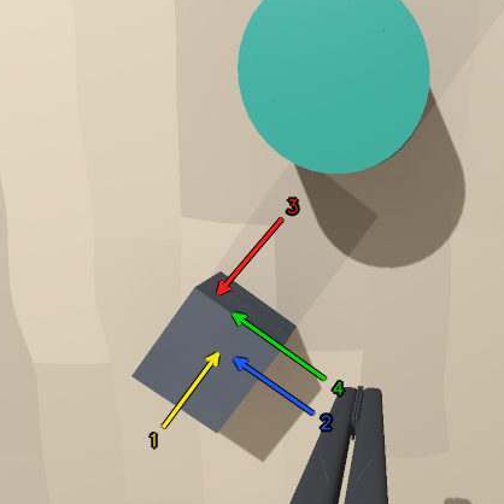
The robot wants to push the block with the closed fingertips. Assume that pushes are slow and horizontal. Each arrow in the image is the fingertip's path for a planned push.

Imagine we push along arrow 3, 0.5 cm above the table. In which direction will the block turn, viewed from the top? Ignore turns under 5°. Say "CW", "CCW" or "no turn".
CCW
